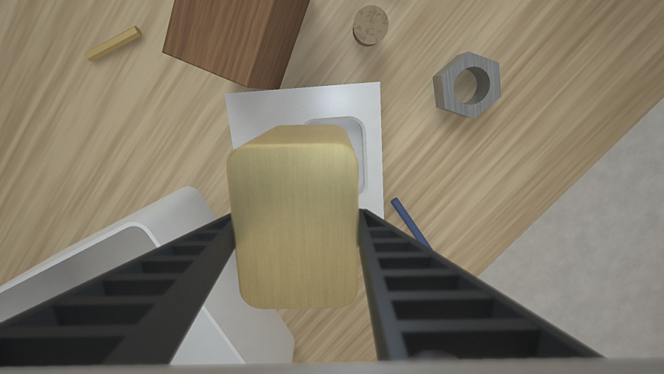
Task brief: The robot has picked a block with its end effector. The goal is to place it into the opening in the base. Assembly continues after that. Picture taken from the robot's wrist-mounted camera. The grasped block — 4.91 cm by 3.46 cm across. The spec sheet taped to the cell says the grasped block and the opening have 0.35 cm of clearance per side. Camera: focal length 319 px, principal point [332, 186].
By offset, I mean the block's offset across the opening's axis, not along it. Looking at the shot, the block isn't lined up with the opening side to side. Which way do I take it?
Right
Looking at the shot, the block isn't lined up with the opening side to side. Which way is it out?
Left
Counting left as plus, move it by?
-12 mm
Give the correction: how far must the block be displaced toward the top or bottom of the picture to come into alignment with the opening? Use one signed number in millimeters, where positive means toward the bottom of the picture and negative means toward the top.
+8 mm
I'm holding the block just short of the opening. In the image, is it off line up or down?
up
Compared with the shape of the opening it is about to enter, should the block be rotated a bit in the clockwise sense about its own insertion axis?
No
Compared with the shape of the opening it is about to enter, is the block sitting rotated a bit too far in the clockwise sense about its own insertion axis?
Yes
